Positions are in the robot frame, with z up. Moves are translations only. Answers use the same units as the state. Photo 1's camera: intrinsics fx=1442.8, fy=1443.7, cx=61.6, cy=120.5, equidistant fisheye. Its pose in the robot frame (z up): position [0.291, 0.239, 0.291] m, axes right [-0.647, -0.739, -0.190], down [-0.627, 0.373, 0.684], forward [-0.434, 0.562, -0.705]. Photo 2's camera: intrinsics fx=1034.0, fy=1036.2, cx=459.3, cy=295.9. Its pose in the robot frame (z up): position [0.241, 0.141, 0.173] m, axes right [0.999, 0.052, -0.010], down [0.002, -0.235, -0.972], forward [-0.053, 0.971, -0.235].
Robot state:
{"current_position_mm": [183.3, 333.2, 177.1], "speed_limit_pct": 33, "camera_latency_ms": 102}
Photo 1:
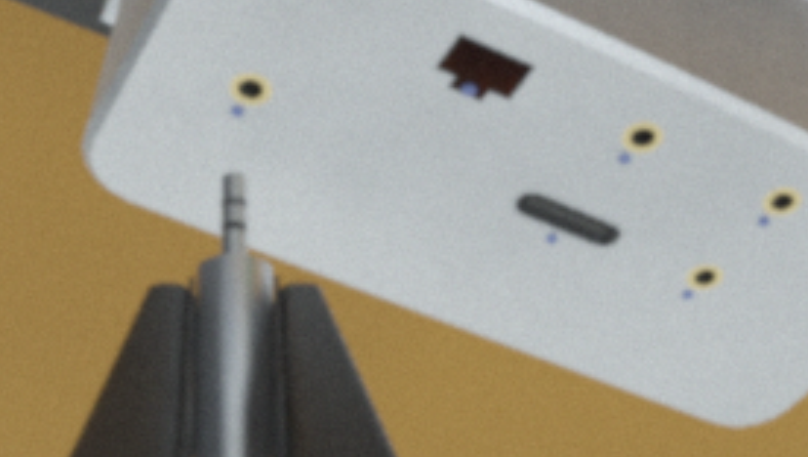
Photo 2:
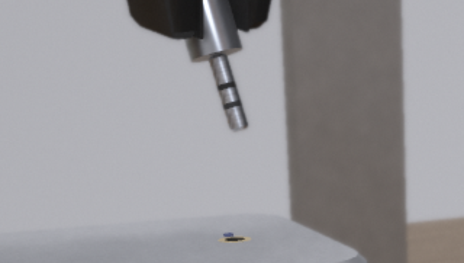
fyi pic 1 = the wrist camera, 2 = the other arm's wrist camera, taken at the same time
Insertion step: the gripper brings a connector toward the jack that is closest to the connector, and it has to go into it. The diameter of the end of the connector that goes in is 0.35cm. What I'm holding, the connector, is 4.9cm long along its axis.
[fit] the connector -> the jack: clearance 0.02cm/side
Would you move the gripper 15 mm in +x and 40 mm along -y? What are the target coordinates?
[198.3, 293.2, 177.1]
